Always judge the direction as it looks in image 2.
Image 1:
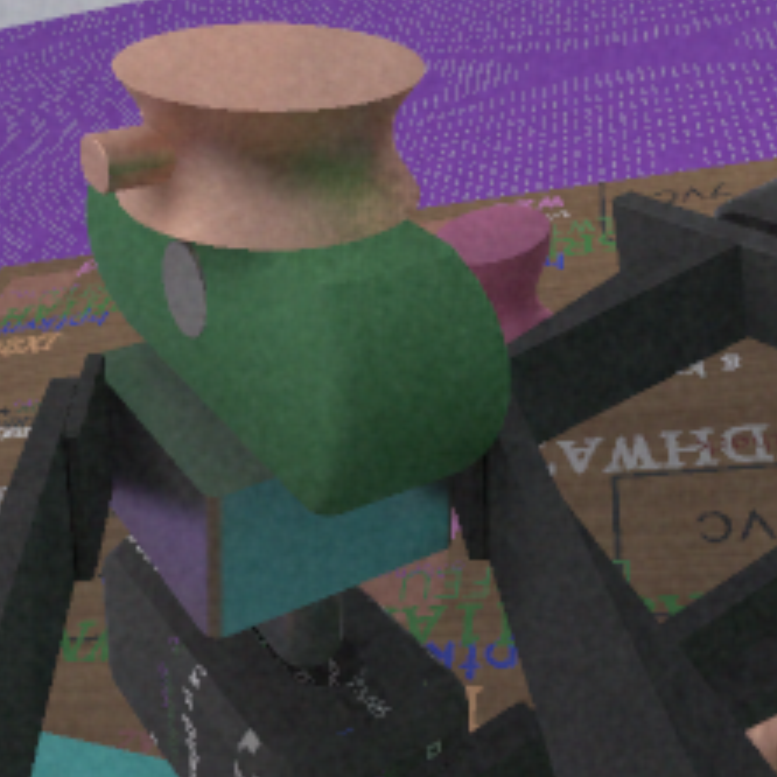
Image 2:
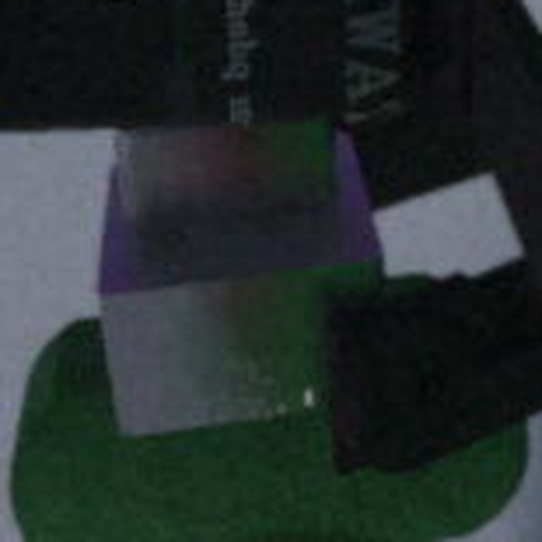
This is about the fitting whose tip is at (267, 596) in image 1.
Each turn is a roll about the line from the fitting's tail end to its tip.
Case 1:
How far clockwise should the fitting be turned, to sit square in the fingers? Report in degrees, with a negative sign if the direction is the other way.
-28
